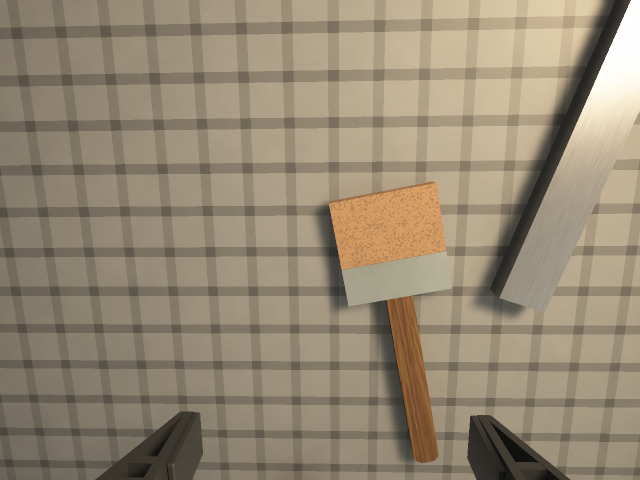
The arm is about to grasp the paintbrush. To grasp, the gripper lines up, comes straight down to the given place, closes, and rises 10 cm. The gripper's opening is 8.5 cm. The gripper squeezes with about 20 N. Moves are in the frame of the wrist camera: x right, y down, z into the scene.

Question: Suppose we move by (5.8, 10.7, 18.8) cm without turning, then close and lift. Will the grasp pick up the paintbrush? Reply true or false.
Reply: false
